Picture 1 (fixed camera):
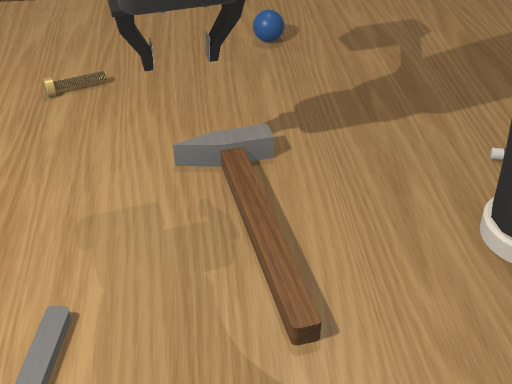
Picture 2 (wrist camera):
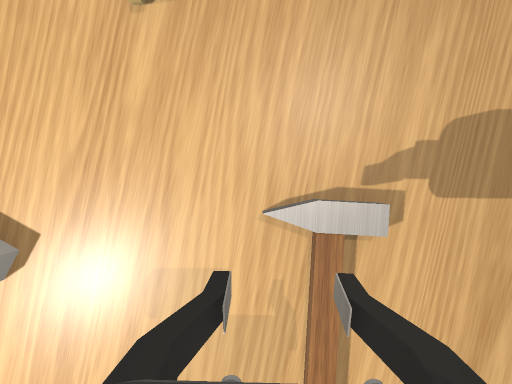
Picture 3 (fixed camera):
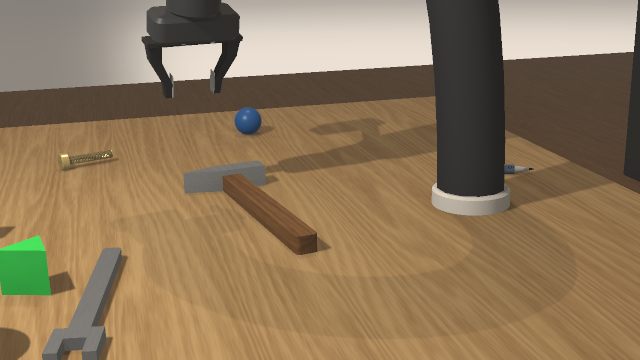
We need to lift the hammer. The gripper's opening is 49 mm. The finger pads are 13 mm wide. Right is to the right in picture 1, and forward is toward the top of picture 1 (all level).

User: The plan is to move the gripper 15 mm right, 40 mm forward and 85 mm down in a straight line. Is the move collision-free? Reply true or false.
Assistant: true
